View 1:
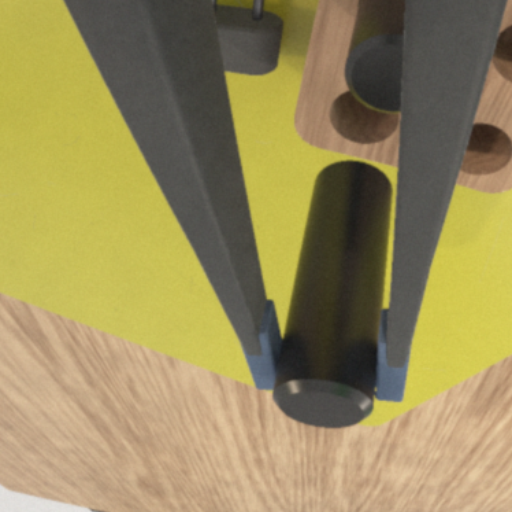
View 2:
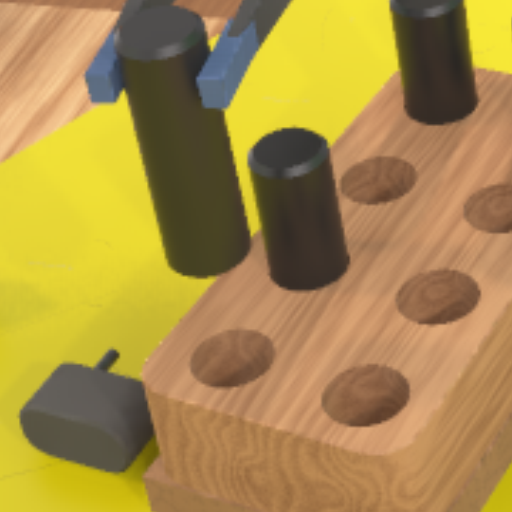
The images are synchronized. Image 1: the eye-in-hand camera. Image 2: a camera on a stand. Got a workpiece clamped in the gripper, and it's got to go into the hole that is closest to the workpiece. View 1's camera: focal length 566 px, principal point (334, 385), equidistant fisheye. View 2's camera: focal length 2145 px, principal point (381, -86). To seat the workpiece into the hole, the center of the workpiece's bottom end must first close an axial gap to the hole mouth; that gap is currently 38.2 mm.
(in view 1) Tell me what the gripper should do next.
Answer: It's lined up and straight, so guide it straight in.
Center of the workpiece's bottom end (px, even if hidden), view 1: (353, 185)
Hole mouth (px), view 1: (364, 117)
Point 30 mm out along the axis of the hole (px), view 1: (356, 168)
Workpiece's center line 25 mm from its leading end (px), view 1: (345, 244)
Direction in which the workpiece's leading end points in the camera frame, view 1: [0.12, -0.89, 0.45]
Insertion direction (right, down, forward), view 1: [0.12, -0.88, 0.46]
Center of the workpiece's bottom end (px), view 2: (209, 254)
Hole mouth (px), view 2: (232, 358)
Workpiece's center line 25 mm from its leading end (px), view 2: (193, 183)
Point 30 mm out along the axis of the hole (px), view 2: (214, 277)
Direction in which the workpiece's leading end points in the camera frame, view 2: [0.14, 0.85, 0.51]
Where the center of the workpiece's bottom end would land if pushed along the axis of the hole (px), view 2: (232, 358)
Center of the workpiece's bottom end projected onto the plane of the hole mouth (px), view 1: (364, 117)
